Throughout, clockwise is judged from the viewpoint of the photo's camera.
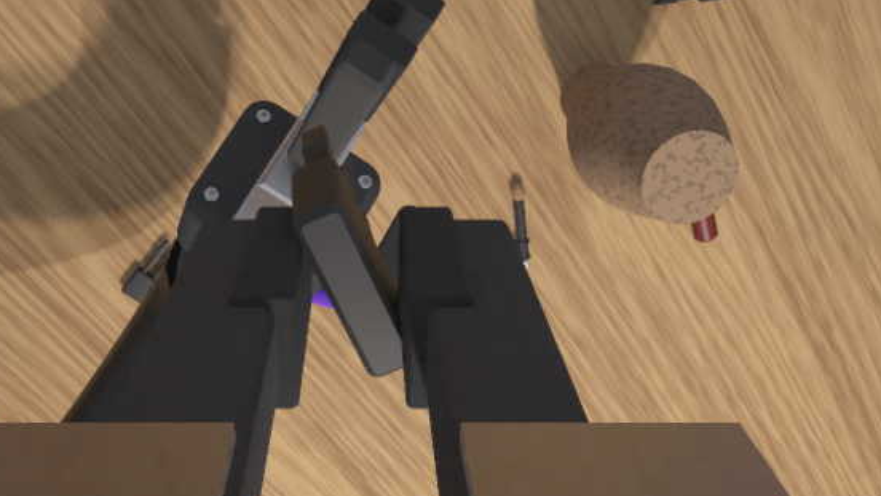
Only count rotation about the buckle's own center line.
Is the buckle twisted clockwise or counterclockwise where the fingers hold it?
Counterclockwise
